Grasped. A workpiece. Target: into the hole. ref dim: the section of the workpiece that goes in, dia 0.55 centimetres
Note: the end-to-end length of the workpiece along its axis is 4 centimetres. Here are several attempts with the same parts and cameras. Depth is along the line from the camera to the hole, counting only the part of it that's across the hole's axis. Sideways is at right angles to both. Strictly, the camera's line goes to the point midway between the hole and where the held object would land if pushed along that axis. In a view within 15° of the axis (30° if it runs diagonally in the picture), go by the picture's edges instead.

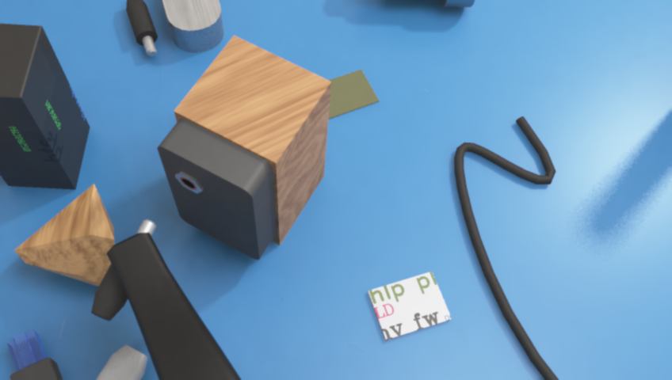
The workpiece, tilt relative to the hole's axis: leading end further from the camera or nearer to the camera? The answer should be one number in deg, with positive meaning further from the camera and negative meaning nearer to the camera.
-1
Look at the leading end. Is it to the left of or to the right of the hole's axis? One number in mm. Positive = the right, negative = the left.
-2.9
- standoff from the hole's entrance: 21.2 mm

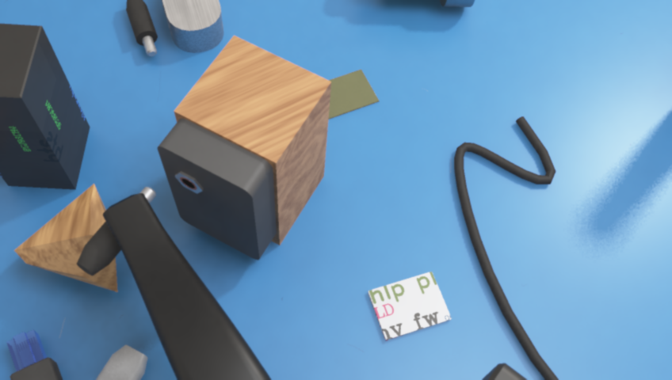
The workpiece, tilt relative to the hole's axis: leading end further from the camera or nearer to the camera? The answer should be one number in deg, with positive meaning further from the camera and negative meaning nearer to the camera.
0
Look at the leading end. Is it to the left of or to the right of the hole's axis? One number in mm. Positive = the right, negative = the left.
-9.9
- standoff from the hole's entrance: 9.6 mm

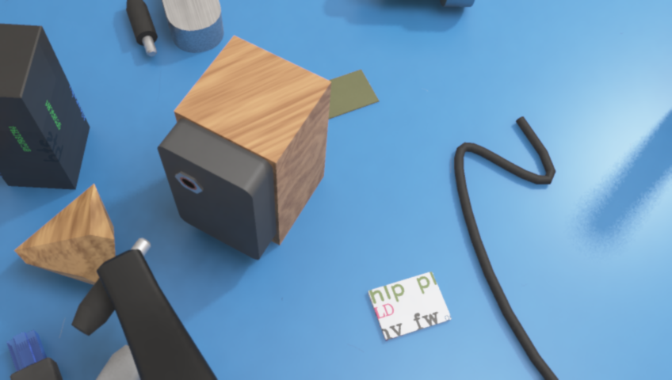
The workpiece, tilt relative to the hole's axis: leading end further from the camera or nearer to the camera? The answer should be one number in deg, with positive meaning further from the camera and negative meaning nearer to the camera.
0
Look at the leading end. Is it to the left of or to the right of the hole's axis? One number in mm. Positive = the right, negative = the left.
0.0
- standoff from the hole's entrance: 28.7 mm

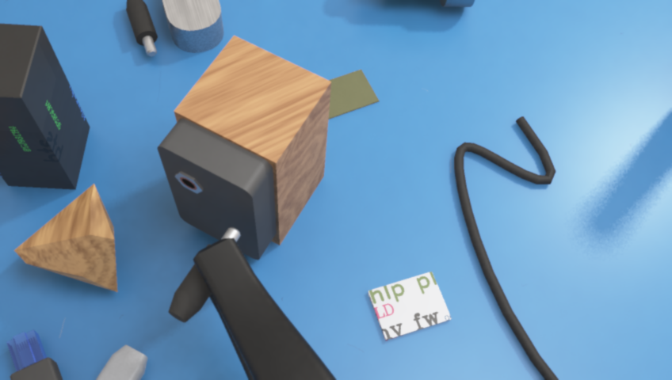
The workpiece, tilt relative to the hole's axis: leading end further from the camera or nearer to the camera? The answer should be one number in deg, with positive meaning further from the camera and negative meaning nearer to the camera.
0
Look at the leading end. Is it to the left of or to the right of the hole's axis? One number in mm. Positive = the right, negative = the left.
25.6
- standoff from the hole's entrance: 7.6 mm

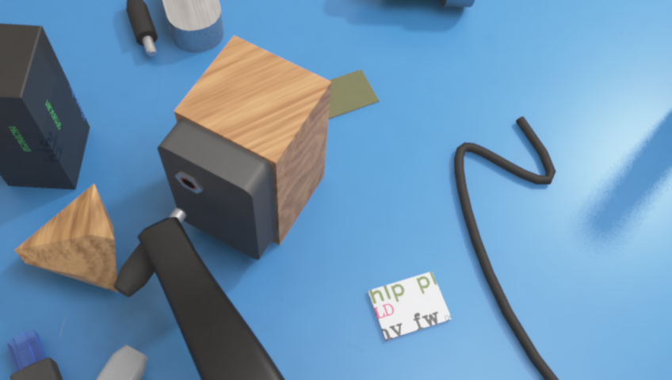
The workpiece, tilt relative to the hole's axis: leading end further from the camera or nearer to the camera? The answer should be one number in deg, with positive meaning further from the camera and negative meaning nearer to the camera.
0
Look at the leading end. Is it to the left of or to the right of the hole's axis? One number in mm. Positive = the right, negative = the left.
4.3
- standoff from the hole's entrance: 7.9 mm

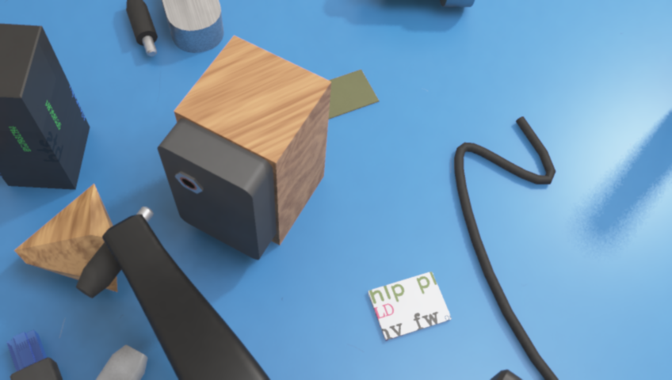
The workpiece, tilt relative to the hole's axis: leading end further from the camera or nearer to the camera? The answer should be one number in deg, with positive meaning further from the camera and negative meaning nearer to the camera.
-1
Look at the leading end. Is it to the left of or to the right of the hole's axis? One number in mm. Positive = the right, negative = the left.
-6.3
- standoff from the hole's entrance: 16.0 mm

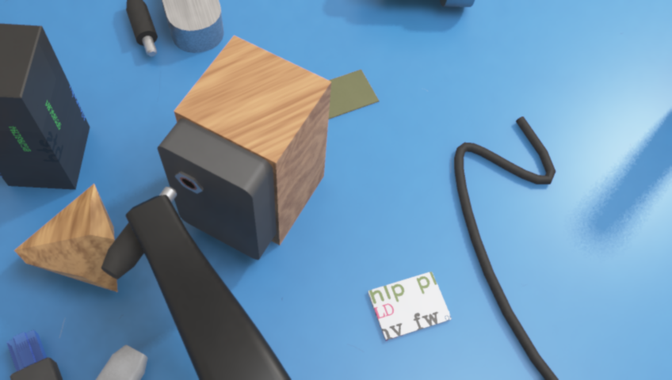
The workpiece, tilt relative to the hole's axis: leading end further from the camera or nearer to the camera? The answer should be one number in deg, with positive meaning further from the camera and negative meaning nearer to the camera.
0
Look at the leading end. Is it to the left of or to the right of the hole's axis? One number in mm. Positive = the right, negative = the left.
-3.6
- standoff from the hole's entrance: 6.8 mm

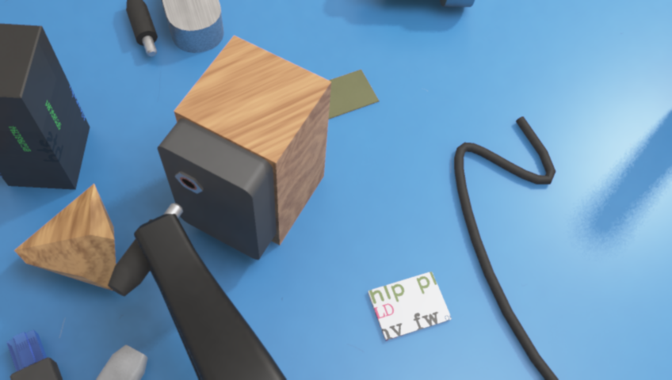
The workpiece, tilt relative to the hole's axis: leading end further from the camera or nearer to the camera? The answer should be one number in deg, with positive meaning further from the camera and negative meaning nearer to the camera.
0
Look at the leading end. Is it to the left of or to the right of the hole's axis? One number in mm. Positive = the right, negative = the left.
2.0
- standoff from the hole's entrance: 10.3 mm
